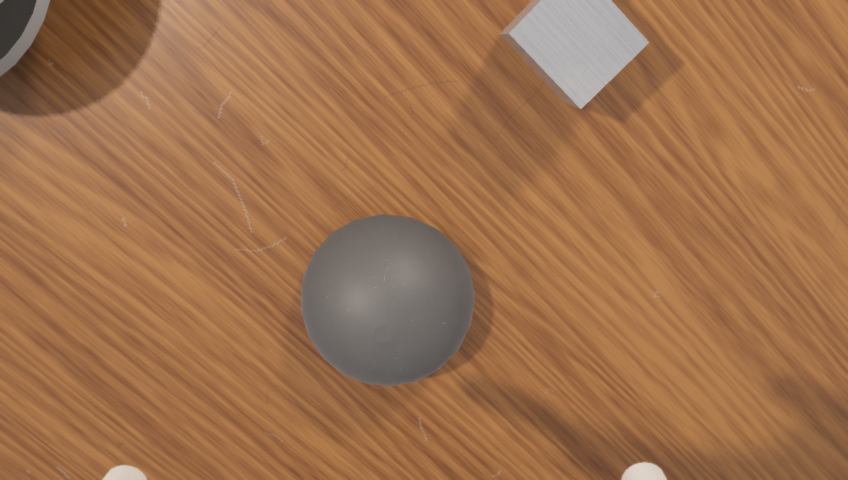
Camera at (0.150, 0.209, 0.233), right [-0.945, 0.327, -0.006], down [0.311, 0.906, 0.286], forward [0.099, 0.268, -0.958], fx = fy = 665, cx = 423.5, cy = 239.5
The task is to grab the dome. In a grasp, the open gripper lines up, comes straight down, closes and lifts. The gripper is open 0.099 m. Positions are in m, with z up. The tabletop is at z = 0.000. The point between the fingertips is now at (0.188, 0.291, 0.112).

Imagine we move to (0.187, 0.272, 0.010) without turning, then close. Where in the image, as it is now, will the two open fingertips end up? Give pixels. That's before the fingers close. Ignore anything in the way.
(246, 254) and (527, 252)

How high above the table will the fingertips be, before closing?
0.010 m

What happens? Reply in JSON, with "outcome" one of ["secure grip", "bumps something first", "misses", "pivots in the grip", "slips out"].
{"outcome": "slips out"}
